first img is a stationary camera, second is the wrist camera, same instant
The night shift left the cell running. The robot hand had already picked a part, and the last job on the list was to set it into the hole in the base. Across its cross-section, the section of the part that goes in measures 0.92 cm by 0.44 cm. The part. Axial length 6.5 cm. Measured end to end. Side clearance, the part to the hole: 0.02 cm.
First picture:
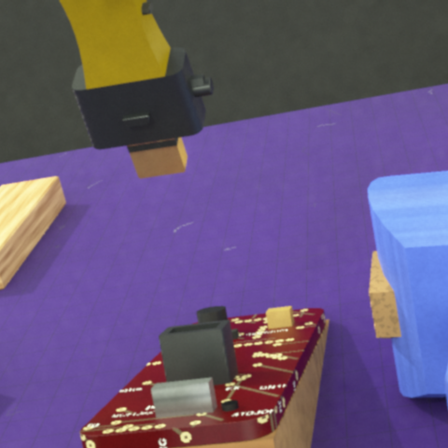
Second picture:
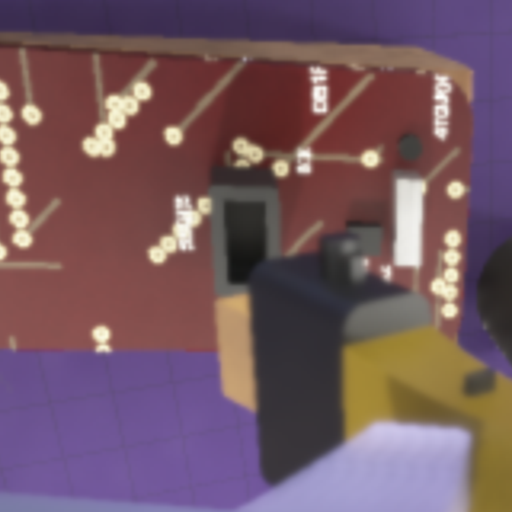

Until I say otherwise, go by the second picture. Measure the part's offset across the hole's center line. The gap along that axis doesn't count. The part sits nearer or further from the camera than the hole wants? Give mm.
Further, 1.1 mm.
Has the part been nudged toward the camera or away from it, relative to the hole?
Away from it
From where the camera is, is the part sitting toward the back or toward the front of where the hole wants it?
back
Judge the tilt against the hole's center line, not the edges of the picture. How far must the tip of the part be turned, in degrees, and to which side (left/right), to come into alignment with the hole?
33 degrees, right
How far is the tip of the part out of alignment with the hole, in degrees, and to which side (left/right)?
33 degrees, left
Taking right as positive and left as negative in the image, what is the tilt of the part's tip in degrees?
-33°
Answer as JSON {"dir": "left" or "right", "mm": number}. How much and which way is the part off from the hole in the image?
{"dir": "left", "mm": 1.2}
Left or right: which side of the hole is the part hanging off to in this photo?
left
